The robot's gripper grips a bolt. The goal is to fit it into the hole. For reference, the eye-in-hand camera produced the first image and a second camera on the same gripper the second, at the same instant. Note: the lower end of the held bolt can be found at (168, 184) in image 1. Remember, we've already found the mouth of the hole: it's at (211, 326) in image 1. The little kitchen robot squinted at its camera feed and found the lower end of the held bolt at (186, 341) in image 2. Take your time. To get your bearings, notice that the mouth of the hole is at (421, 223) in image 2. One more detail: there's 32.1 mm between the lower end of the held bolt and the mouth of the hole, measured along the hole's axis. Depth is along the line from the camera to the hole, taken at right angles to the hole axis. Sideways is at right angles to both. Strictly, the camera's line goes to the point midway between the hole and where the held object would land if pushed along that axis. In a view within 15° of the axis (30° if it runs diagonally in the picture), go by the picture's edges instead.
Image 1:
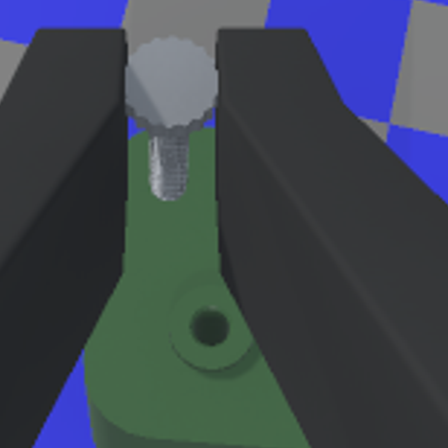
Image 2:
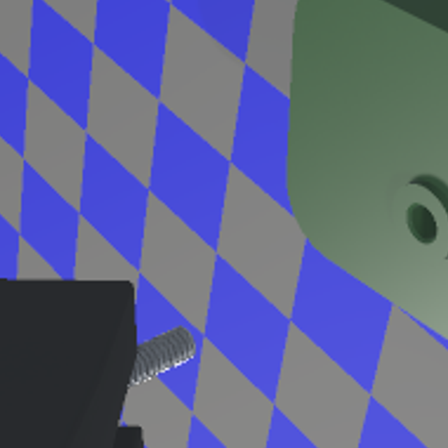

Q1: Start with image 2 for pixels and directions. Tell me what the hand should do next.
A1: Move the bolt 7.5 mm toward the camera. Then guide it straight in.
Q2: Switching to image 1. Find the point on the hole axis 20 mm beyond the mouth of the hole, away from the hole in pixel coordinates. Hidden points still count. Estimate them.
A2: (214, 271)
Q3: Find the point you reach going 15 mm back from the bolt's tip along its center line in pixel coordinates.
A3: (169, 129)
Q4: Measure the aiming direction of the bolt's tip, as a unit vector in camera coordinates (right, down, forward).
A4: [-0.01, 0.53, 0.85]
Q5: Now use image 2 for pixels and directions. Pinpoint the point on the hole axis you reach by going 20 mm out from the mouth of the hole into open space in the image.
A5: (298, 282)
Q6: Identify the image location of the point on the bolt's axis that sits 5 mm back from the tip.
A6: (150, 358)
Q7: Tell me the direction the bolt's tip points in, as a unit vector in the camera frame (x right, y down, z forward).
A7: [0.73, -0.27, 0.63]
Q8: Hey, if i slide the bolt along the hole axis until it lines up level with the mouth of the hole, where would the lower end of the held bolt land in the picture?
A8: (389, 243)
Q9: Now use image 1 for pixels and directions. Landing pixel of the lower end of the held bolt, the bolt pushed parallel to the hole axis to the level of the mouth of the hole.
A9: (169, 282)
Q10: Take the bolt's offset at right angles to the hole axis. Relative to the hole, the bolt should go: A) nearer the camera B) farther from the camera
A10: A
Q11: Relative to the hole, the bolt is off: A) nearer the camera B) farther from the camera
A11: B
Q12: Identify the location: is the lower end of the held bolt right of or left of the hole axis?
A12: Left
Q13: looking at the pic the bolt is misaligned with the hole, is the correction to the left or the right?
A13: to the right
